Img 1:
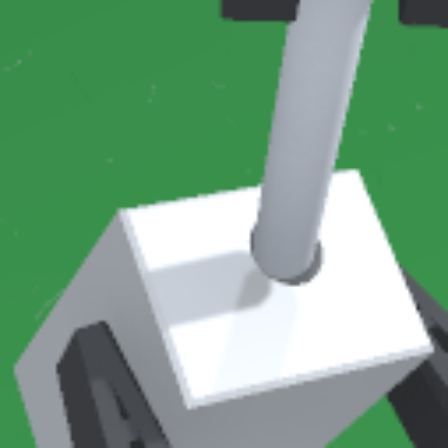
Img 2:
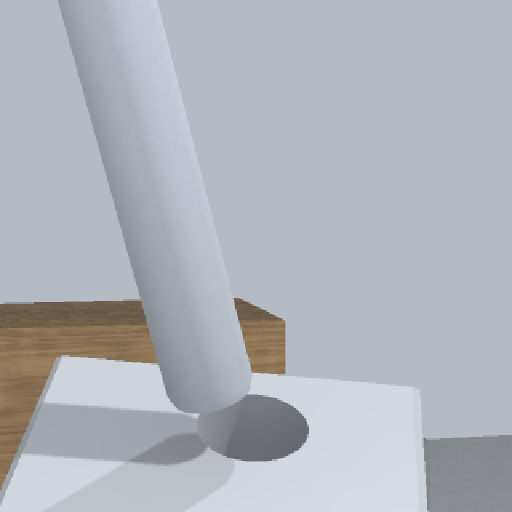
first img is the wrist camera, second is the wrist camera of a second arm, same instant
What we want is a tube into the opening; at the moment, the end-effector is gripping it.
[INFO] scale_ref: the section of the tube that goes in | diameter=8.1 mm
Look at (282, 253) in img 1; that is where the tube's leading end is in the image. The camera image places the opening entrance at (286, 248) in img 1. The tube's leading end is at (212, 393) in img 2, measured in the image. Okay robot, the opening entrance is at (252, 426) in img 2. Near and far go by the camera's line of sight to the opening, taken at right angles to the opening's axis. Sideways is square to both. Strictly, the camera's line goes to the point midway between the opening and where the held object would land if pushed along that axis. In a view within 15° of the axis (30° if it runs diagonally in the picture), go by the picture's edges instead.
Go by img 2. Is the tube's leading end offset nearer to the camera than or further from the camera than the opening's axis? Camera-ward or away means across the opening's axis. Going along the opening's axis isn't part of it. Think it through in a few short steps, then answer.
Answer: Img 2: tip at (212, 393), opening at (252, 426)
Img 1: tip at (282, 253), opening at (286, 248)
Let g be the gap along the axis, d the offset away from img 2's camera, and s the offset to the right in img 2
s ≈ -3.9 mm
In img 2 it looks 2.8 mm out along the axis: 0.81 g + 0.59 d + 0.01 s = 2.8
In img 1 it looks 0.0 mm across the axis (right is positive): -0.89 d + 0.46 s = 0.0
Solving: g = 5.0 mm, d = -2.0 mm
Answer: Nearer

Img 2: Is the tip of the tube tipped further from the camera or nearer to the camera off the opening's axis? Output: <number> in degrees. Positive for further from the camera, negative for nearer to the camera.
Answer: -7

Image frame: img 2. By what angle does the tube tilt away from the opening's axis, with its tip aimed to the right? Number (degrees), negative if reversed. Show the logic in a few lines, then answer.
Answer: Tip at (212, 393)
30 mm back along its center line: (129, 84)
If it were straight, that would be at (220, 88)
The difference has a component of 92.7 px to the left
At about 11.86 px/mm, that's 92.7 / 11.86 = 7.8 mm
Its tail end leans asin(7.8 / 30) = 15° that way, so its tip points to the right
Answer: 15

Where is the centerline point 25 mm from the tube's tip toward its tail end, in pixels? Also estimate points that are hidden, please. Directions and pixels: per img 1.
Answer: (300, 159)

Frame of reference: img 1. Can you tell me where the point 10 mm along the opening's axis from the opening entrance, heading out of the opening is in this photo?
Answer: (314, 216)

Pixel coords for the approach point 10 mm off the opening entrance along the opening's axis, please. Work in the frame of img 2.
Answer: (256, 336)

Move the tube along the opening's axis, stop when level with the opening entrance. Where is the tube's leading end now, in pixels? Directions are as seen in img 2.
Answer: (210, 437)

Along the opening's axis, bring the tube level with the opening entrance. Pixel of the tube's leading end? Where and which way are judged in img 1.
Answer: (268, 269)
